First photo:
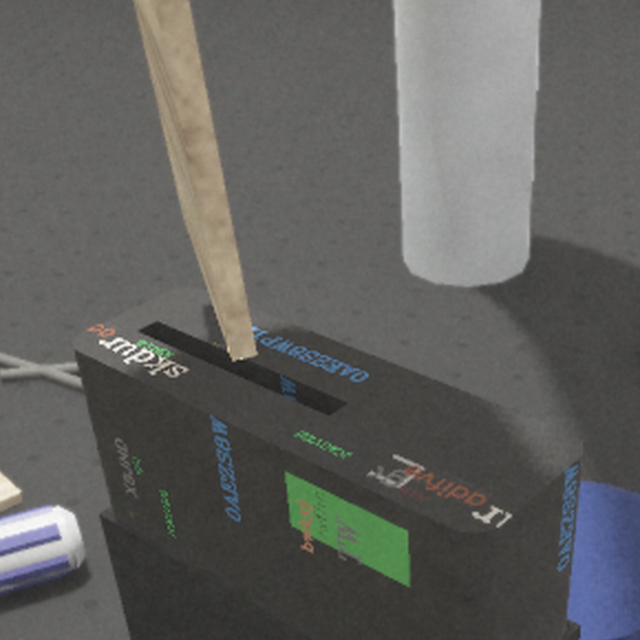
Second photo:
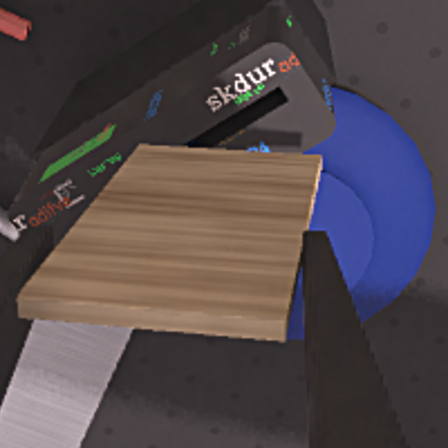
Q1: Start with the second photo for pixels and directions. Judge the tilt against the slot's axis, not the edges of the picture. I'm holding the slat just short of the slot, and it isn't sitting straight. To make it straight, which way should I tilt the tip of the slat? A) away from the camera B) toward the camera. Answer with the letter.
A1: B
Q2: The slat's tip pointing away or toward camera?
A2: away
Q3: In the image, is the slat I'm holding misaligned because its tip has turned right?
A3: Yes
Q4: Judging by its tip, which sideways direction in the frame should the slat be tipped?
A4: Left
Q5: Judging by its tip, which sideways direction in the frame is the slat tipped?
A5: Right
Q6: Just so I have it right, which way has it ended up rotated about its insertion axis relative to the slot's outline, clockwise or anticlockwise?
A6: Clockwise
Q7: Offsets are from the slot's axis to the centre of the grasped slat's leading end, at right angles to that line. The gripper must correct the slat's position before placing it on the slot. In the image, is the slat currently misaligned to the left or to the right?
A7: To the right
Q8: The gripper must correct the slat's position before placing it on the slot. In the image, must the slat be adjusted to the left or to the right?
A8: To the left
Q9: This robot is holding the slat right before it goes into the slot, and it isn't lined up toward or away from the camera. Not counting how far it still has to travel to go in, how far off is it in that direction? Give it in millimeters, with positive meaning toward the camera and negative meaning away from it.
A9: +1.4 mm
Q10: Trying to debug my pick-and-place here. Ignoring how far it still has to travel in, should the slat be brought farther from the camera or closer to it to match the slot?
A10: Farther
